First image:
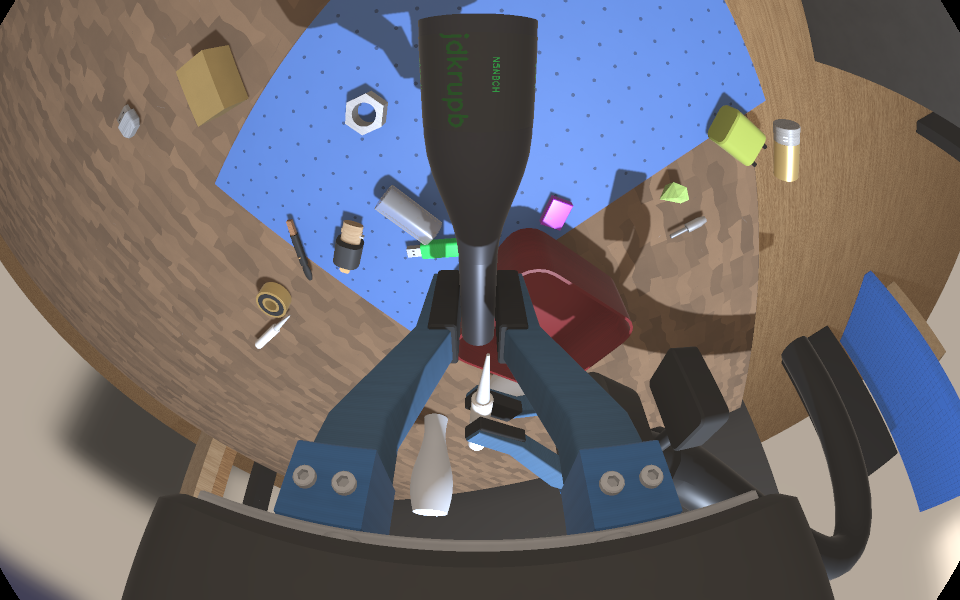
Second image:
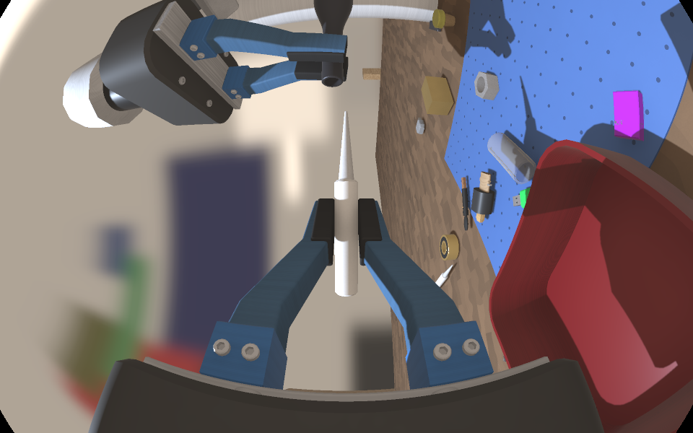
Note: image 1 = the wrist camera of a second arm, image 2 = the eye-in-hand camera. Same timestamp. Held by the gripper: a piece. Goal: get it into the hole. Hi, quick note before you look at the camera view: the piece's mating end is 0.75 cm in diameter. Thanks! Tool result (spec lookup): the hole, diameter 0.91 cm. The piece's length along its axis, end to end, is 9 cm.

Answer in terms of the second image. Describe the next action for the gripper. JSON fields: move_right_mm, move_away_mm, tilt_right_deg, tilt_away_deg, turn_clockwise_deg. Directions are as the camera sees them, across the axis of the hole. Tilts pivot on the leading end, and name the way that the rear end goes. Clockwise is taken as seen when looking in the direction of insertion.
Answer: {"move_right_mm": -7.1, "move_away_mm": 4.8, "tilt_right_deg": 1, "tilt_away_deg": -3, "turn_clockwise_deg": 0}
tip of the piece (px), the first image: (488, 354)
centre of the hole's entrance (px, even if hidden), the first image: (478, 334)
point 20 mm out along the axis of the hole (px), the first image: (478, 366)
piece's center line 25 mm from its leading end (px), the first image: (484, 387)
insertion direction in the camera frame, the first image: [0.00, -0.75, -0.66]
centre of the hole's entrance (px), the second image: (332, 82)
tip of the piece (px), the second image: (346, 111)
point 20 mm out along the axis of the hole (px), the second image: (332, 114)
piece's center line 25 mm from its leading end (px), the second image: (346, 160)
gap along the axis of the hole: 21 mm
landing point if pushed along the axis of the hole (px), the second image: (345, 77)
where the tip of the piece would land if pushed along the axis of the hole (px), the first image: (489, 320)
